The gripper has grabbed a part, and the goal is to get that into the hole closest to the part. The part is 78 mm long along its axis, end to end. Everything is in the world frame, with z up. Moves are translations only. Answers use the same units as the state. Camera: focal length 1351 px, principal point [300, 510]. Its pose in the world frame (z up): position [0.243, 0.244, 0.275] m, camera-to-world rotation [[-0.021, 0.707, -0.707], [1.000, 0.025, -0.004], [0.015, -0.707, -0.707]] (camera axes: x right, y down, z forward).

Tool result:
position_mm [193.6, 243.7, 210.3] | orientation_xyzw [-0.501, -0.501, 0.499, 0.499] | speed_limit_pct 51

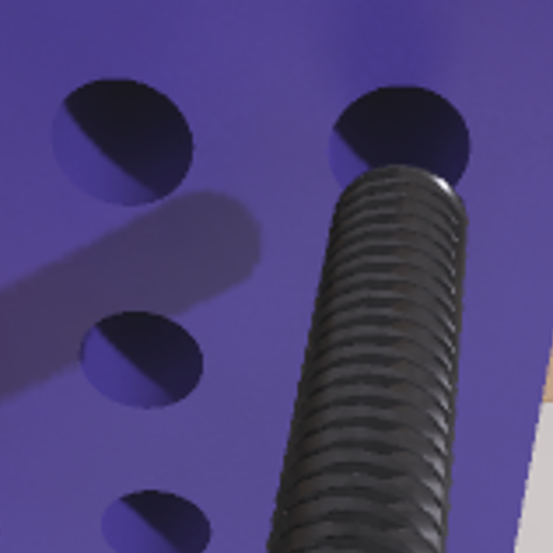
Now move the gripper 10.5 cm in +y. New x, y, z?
[193.6, 348.7, 210.3]
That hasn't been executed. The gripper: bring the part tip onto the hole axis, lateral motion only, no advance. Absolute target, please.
[193.6, 244.1, 209.0]
